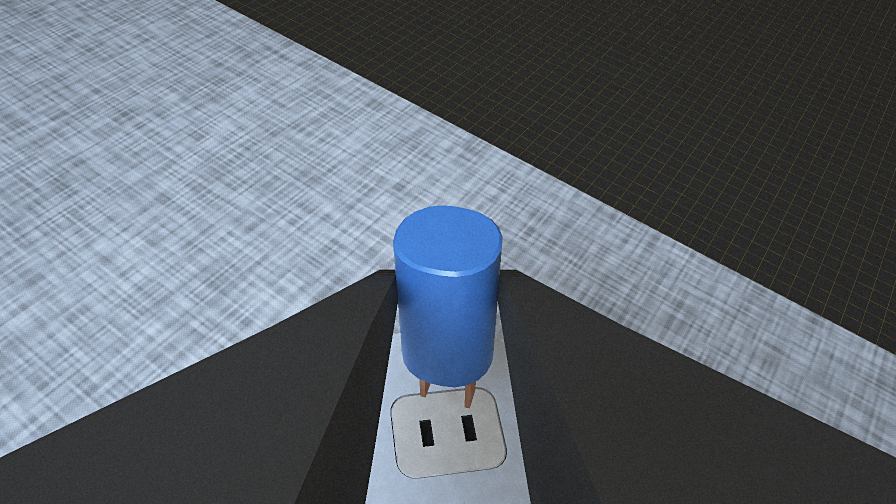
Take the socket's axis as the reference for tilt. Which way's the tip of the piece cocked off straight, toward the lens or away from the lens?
Toward
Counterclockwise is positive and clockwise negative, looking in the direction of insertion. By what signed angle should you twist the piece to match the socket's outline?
+26°
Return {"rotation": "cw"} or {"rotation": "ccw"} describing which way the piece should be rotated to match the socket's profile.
{"rotation": "ccw"}
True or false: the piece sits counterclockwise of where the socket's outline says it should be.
False.
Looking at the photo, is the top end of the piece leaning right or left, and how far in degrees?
Left, 6°
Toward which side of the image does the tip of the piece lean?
Right
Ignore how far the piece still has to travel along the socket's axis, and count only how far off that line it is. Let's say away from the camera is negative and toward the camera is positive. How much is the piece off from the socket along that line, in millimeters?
-2.8 mm
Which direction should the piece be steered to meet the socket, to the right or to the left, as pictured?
It should be steered to the right.
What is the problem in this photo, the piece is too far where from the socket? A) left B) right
A
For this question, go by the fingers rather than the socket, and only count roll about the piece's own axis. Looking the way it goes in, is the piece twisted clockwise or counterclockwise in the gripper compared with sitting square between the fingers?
It's twisted clockwise in the gripper.
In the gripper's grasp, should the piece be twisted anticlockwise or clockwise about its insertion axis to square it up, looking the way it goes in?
Anticlockwise
